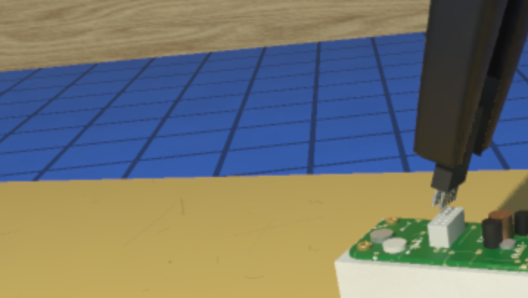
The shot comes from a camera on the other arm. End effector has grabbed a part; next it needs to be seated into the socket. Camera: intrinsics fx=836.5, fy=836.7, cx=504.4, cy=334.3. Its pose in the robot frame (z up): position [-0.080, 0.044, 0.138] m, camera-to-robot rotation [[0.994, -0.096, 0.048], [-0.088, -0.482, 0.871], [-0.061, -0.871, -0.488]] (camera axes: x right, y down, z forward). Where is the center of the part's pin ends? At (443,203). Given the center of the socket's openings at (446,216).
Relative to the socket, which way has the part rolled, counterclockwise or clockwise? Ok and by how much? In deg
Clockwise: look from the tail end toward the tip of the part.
2 degrees clockwise

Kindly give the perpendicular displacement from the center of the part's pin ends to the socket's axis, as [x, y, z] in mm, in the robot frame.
[0.4, -1.8, 0.0]

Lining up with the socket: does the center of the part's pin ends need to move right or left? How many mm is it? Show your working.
Tip at (443,203), socket at (446,216)
Gap along the axis ≈ 4.0 mm
Pushed straight in, it lands at (444,214)
Its miss has a component of 1.1 px left
Scale that way ≈ 2.99 px/mm
Offset = 1.1 / 2.99 = 0.4 mm
Answer: 0.4 mm right

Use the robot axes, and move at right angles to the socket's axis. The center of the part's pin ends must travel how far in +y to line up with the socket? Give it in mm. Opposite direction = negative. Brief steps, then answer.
Move right ≈ 0.4 mm, along [1.00, 0.01, 0.00]
Move away from the camera ≈ -1.8 mm, along [-0.01, 1.00, 0.00]
y: 0.4 × 0.01 + -1.8 × 1.0 = -1.8 mm
Answer: -1.8

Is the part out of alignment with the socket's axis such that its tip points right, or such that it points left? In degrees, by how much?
18 degrees left

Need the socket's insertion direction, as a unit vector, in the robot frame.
[0.00, 0.00, -1.00]

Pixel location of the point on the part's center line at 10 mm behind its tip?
(450,175)

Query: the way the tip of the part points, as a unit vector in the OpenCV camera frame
[-0.26, 0.85, 0.46]

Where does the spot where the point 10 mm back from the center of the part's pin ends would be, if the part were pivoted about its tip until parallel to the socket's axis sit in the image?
(440,174)
